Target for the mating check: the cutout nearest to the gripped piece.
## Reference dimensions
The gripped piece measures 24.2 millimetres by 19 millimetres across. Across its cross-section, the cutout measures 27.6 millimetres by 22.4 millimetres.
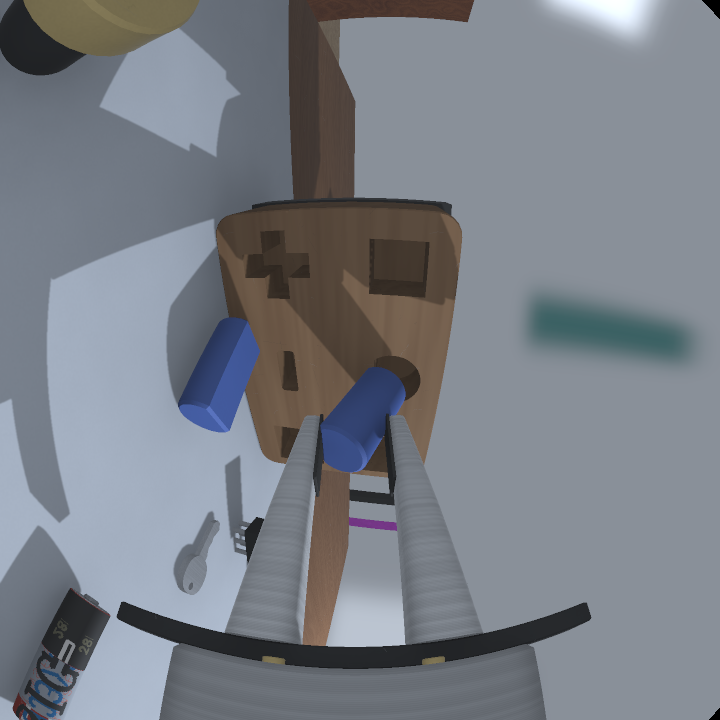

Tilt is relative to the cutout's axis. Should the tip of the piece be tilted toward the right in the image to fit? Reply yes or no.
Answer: no
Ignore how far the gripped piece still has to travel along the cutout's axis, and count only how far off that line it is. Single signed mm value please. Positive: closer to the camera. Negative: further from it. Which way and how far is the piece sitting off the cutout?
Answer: -3
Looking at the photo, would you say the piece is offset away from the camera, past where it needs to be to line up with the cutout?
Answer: Yes
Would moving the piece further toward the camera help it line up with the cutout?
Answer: Yes
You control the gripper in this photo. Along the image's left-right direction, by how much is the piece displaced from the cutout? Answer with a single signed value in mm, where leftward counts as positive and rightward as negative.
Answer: +4 mm
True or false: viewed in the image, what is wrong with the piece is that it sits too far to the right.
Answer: False
